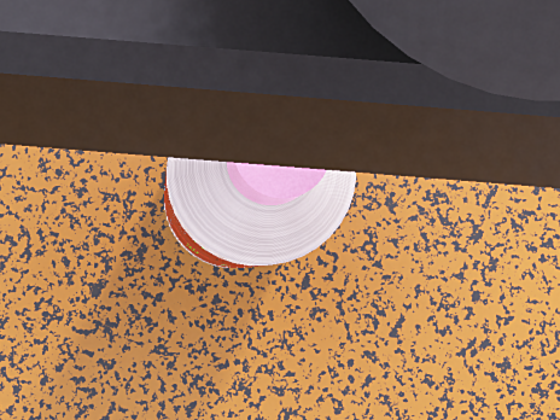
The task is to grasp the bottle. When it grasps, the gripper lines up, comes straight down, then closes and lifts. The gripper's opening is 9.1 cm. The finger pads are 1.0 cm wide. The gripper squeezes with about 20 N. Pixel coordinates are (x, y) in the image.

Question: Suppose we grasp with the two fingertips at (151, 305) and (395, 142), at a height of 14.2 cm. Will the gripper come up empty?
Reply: Yes
